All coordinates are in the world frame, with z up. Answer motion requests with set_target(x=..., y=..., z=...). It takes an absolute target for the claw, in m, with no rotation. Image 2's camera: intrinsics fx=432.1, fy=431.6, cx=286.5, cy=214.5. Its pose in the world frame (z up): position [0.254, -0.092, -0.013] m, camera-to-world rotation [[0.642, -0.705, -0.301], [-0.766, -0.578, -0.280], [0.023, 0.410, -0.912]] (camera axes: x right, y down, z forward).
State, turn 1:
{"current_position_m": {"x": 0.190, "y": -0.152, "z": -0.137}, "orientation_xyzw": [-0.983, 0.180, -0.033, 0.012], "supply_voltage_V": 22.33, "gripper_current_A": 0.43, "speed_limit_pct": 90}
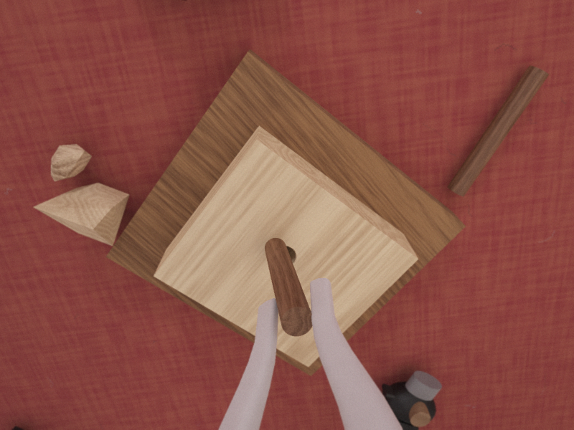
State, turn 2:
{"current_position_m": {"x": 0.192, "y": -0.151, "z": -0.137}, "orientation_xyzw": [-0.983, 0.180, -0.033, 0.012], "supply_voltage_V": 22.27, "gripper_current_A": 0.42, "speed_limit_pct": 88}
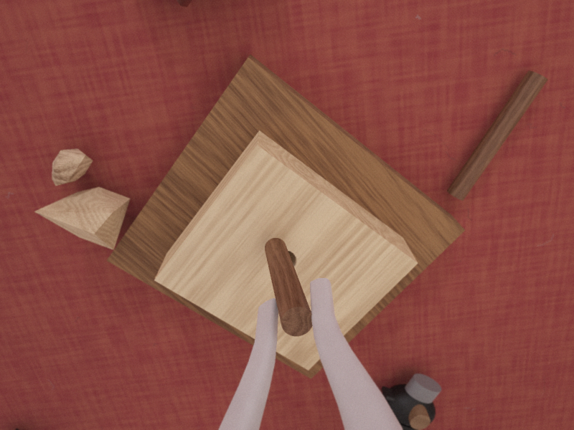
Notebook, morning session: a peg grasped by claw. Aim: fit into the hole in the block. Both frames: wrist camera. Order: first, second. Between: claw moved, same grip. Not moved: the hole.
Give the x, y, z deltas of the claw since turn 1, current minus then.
{"x": 0.002, "y": 0.001, "z": 0.000}
